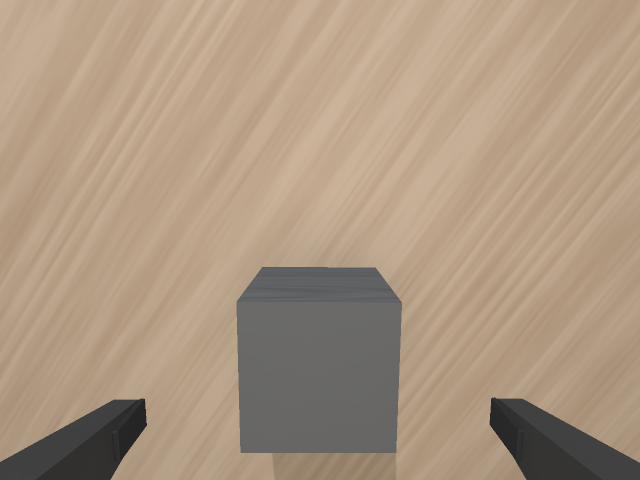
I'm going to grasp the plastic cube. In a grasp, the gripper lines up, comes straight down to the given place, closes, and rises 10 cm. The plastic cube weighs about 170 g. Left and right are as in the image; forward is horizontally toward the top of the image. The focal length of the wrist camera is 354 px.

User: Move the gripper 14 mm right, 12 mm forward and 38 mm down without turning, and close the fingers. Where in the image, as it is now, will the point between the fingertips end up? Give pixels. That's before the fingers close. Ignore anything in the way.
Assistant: [352, 327]

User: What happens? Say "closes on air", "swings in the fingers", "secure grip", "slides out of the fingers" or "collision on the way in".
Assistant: secure grip

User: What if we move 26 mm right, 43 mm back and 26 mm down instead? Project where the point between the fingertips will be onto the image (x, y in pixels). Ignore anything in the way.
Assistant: [382, 470]

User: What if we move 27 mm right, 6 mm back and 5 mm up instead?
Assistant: [408, 439]
